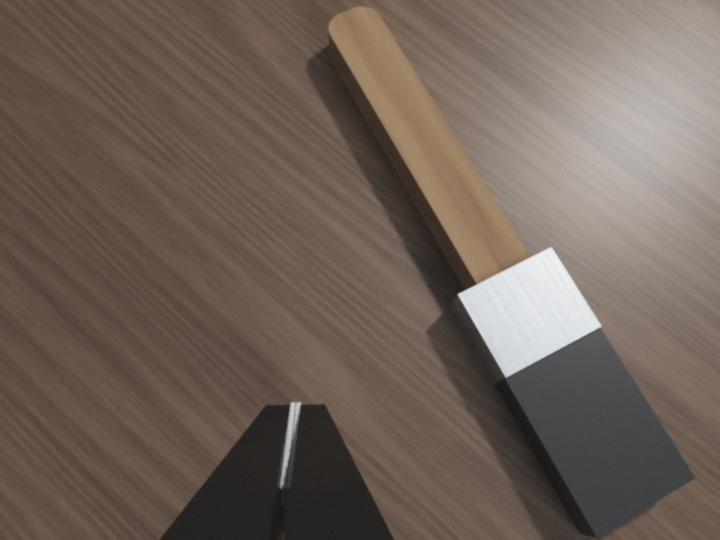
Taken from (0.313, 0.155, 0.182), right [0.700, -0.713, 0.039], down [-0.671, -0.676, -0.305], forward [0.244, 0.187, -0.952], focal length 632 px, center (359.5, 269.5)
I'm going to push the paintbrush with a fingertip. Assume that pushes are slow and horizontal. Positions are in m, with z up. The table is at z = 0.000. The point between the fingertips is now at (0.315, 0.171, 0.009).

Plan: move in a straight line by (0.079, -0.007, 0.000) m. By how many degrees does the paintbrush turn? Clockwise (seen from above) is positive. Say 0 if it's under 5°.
0
